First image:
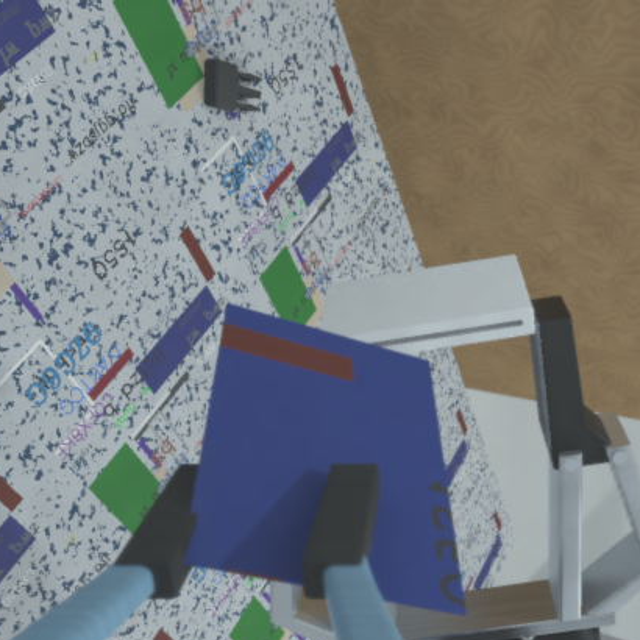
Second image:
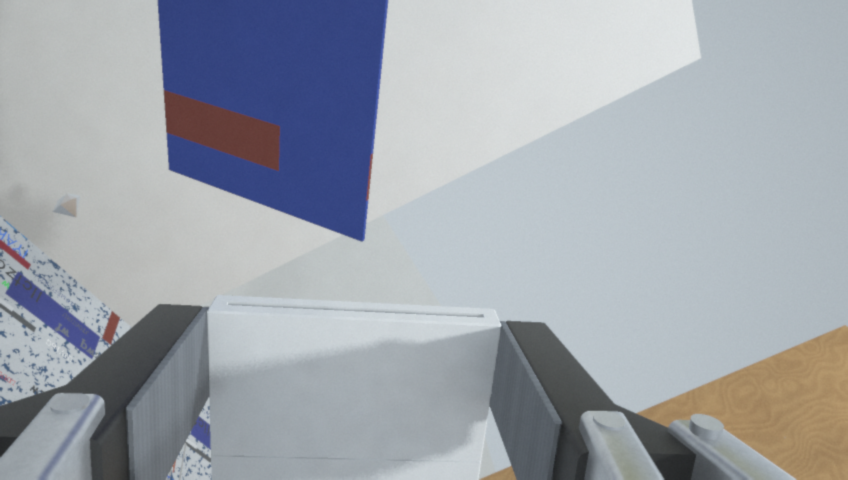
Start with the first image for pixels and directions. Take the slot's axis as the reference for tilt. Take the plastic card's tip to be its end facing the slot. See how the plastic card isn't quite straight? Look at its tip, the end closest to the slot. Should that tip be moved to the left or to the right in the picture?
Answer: Right
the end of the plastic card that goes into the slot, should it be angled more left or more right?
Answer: right
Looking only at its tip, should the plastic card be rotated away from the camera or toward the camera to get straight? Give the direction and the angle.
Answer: Away from the camera, 8°
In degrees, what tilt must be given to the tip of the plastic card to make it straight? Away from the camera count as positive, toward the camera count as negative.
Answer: +8°
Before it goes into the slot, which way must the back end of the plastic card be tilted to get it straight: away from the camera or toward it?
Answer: The back end must be tilted 8° toward the camera.
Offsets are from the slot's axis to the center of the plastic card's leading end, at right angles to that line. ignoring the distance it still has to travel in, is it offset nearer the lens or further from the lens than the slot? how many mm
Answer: nearer the lens, 8 mm
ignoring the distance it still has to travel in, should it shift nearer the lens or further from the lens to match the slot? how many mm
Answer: further from the lens, 8 mm
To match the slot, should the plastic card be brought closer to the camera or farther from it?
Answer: Farther
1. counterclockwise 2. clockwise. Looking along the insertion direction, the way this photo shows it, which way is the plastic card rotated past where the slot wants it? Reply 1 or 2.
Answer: 2
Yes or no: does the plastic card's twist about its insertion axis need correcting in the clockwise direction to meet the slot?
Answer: No
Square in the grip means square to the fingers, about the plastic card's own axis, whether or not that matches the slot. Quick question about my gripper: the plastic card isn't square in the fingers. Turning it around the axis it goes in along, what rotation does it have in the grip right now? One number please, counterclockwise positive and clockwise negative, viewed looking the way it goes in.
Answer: -23°
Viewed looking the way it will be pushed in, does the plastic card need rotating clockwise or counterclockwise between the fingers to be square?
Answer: counterclockwise
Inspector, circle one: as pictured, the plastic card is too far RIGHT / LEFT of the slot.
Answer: Left
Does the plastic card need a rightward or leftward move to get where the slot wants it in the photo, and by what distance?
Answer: Rightward, 25 mm
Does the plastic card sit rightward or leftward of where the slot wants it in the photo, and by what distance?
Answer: Leftward, 25 mm
